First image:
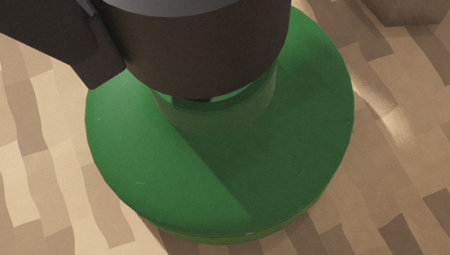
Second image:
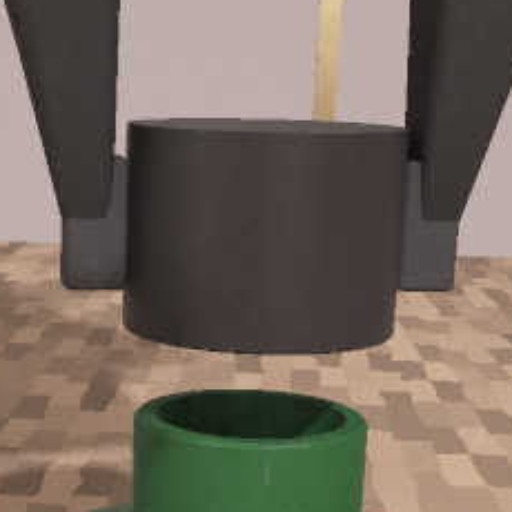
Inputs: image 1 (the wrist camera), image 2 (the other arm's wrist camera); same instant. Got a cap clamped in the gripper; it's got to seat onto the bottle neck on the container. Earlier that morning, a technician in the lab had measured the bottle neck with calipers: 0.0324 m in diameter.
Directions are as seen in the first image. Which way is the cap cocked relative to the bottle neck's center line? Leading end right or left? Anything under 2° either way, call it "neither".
neither

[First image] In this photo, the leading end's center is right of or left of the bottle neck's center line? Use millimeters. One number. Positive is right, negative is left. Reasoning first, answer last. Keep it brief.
Leading end at (200, 19), bottle neck at (207, 50)
Gap along the axis ≈ 12.1 mm
Pushed straight on, it lands at (206, 50)
Its miss has a component of 1.6 px left
Scale that way ≈ 4.3 px/mm
Offset = 1.6 / 4.3 = 0.4 mm
So: -0.4

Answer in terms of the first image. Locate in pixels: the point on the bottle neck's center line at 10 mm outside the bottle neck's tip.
(203, 25)

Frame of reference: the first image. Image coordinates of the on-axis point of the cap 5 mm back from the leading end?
(197, 4)

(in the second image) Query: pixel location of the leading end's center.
(256, 328)

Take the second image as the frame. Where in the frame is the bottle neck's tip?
(250, 414)

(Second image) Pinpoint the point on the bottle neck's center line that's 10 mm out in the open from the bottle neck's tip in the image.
(253, 343)

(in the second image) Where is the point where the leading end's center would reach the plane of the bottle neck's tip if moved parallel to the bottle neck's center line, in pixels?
(252, 414)
